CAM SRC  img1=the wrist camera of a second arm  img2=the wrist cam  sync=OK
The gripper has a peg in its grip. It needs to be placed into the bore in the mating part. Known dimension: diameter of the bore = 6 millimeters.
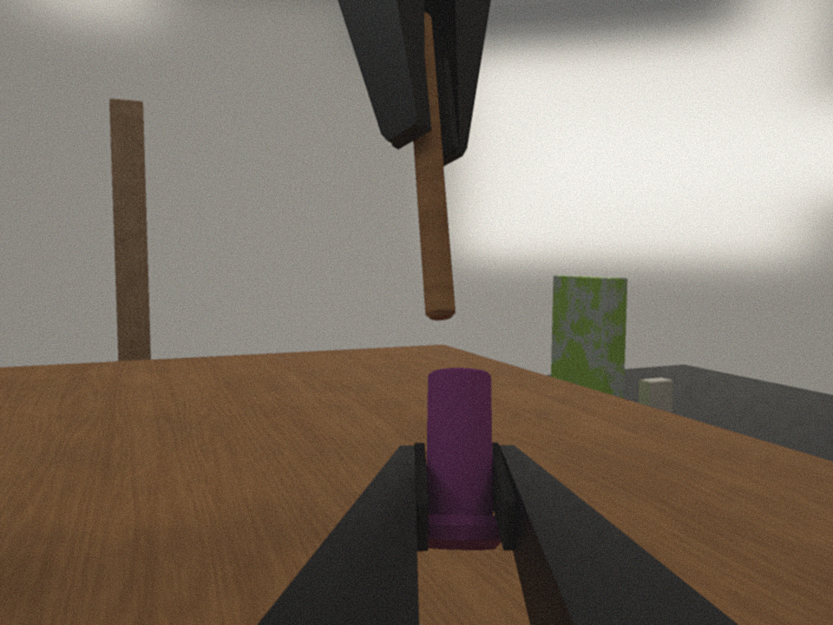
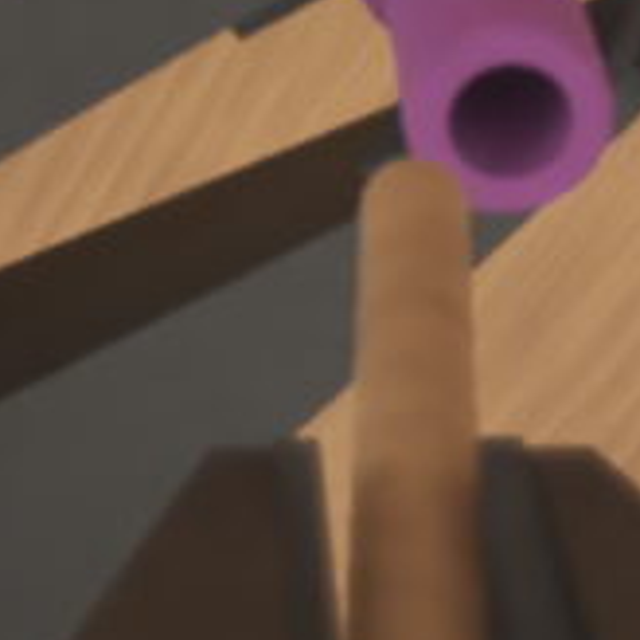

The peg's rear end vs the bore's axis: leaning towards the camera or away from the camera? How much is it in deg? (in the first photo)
Towards, 2°
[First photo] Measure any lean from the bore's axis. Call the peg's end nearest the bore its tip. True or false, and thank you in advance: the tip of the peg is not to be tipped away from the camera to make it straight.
True
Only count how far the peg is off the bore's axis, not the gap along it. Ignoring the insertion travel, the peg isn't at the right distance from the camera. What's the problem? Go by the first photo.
It's too close to the camera.
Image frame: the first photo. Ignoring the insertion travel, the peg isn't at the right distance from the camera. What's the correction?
Move it farther from the camera.
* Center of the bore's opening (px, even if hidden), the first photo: (459, 373)
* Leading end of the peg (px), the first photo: (440, 317)
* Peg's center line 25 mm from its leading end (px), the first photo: (429, 170)
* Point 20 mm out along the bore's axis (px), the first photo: (459, 254)
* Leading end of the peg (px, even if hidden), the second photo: (414, 201)
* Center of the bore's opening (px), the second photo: (510, 121)
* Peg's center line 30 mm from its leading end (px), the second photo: (416, 545)
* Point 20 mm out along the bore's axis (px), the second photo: (560, 328)
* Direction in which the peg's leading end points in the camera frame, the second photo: [0.04, -0.31, 0.95]
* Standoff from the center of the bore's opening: 7.9 mm
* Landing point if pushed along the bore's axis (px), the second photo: (402, 126)
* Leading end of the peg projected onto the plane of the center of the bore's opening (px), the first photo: (440, 368)
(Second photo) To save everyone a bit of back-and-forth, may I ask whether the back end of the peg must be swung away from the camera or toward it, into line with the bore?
Away
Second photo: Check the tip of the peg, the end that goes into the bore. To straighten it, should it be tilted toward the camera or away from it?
Toward the camera
